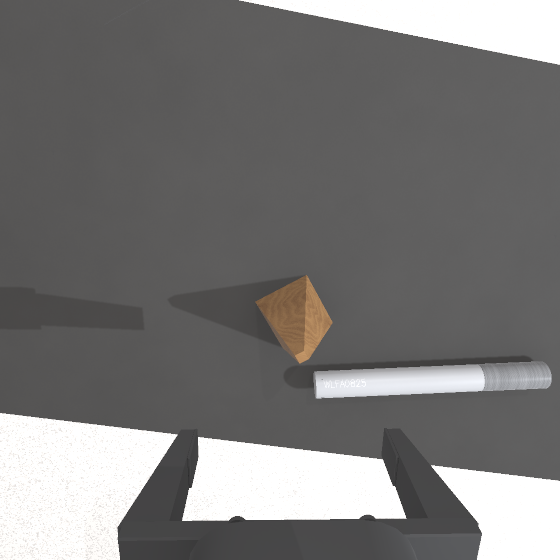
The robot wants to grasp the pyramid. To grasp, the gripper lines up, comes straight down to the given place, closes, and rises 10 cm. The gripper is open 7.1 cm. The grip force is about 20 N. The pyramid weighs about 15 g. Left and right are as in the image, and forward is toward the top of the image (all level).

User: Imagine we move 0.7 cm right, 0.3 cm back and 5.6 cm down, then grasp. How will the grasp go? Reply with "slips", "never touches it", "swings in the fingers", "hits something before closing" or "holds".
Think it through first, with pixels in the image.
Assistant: Open fingertips: (229, 373) and (367, 373)
Their height above the table: 4.1 cm
Way in: clear.
Between the pads: nothing. They close 0.3 cm to the side of it.
Answer: never touches it

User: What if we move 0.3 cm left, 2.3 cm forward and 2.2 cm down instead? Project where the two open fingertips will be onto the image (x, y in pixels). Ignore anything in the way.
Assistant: (196, 361) and (366, 361)

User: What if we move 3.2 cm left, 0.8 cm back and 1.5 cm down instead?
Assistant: (129, 435) and (298, 434)

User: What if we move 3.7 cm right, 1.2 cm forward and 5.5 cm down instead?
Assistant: (287, 349) and (428, 349)
